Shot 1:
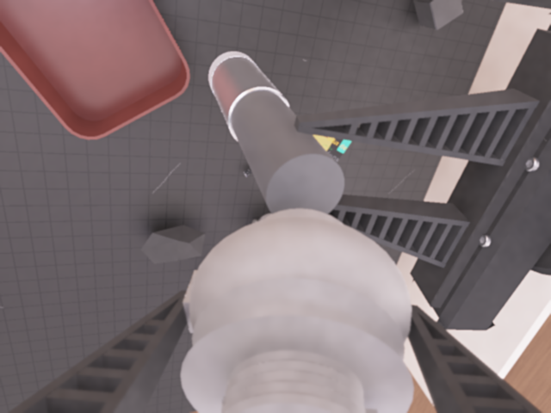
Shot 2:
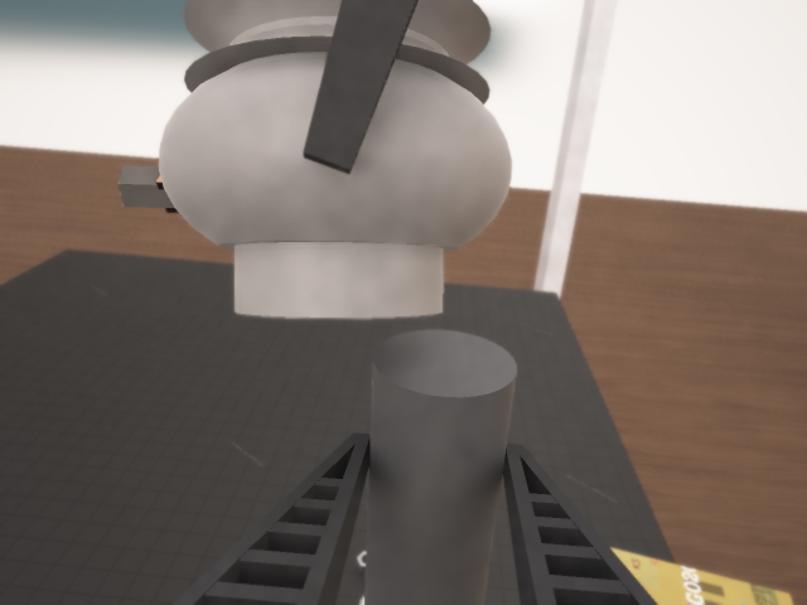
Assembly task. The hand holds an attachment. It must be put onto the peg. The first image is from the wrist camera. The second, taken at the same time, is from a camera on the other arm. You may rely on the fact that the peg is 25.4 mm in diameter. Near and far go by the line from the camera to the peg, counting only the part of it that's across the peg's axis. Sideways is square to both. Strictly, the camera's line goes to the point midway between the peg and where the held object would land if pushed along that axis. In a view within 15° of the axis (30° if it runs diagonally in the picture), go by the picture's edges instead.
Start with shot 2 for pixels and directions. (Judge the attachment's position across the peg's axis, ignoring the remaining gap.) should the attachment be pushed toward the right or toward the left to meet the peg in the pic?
toward the right

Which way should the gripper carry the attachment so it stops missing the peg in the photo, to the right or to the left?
It should carry it to the right.

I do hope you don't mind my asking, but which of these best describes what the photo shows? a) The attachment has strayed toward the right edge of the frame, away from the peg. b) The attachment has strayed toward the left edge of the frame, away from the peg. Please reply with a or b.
b

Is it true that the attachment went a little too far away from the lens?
Yes

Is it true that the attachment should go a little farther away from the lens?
No

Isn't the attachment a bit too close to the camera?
No

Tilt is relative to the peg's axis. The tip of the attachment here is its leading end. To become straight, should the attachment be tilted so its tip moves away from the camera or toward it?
It should be tilted so its tip moves away from the camera.

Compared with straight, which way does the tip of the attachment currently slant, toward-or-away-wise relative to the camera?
Toward the camera

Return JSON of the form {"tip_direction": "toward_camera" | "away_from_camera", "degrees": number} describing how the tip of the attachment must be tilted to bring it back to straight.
{"tip_direction": "away_from_camera", "degrees": 20}

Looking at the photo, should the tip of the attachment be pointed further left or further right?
It should be pointed further left.
